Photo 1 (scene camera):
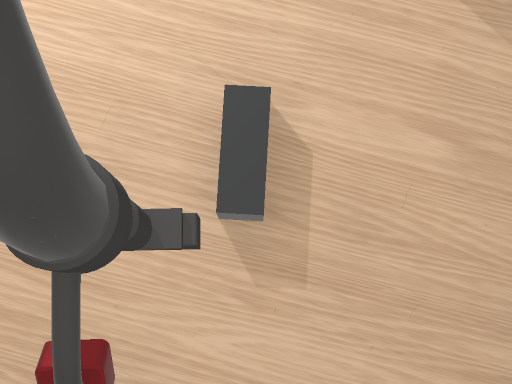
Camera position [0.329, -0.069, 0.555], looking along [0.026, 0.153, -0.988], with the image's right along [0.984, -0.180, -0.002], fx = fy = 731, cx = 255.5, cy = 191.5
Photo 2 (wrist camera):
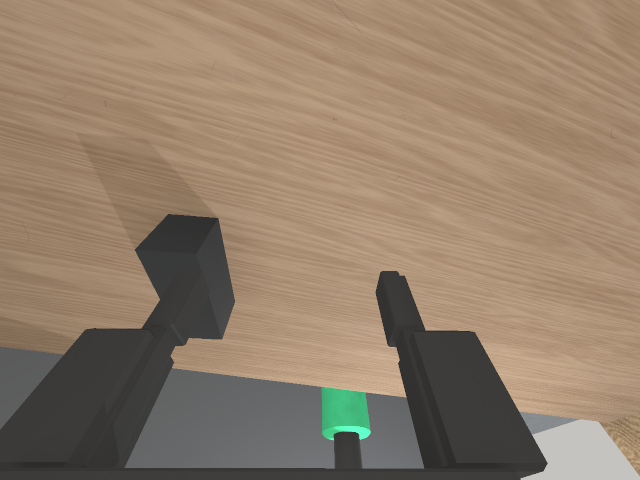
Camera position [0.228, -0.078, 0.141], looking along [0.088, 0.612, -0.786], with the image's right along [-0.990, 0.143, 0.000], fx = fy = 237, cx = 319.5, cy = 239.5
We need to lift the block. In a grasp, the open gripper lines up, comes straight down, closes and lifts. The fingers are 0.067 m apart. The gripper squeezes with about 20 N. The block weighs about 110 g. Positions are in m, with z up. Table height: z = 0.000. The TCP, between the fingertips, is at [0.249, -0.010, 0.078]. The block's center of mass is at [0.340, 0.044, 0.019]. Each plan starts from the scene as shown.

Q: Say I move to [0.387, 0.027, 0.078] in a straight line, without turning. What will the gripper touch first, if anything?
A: Nothing

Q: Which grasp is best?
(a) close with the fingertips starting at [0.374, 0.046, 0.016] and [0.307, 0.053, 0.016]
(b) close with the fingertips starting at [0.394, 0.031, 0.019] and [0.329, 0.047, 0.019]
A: (a)

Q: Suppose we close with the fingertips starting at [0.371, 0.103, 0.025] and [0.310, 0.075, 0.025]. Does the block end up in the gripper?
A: No

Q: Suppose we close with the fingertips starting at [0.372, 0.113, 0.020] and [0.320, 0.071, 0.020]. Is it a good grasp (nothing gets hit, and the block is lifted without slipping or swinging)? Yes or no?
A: No

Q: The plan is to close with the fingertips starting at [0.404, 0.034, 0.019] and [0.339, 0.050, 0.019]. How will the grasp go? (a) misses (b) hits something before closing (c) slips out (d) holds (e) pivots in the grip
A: b

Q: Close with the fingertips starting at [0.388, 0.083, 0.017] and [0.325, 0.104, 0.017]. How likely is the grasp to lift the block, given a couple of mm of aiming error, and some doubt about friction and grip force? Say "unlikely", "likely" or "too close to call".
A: too close to call

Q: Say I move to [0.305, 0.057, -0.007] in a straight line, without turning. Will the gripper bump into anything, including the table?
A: Yes.

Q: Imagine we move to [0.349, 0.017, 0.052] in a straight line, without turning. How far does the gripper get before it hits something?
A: All the way
